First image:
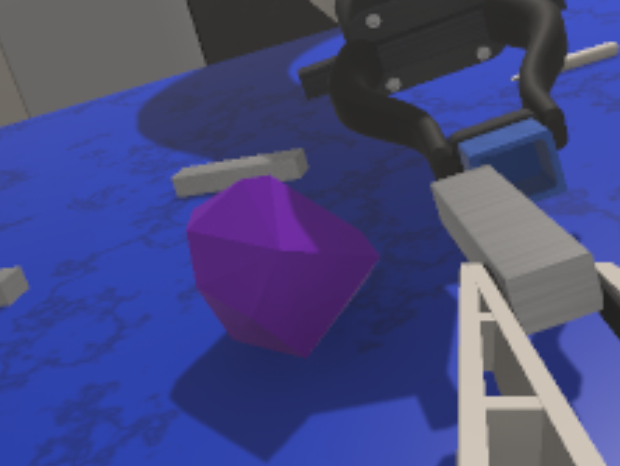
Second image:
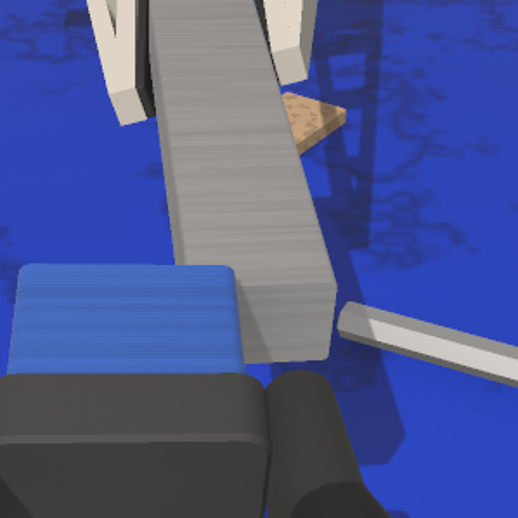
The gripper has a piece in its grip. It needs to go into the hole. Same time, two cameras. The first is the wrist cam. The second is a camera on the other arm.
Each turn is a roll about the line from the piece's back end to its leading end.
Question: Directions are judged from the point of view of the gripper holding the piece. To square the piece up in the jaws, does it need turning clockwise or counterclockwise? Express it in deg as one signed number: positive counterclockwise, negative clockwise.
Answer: -17
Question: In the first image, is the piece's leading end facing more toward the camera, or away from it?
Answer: away
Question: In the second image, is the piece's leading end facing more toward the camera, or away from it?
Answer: toward
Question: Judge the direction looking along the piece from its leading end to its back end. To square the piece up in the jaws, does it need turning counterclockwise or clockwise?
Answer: counterclockwise
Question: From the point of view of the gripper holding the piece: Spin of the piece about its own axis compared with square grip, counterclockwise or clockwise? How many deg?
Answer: counterclockwise, 17°
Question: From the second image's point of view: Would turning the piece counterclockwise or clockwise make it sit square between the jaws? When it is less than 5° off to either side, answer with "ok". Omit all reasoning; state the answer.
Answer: counterclockwise
